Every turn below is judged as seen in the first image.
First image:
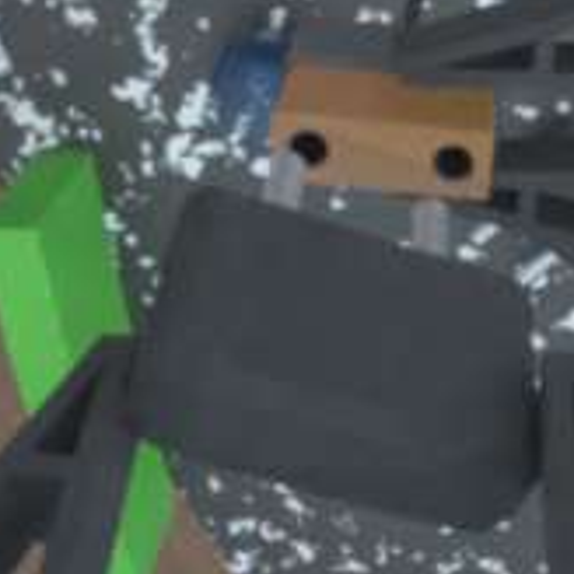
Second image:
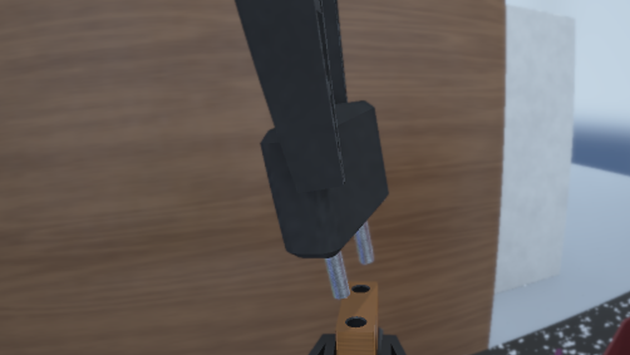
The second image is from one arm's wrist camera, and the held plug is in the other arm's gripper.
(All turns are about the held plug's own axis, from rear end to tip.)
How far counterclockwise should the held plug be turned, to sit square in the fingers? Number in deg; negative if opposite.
20
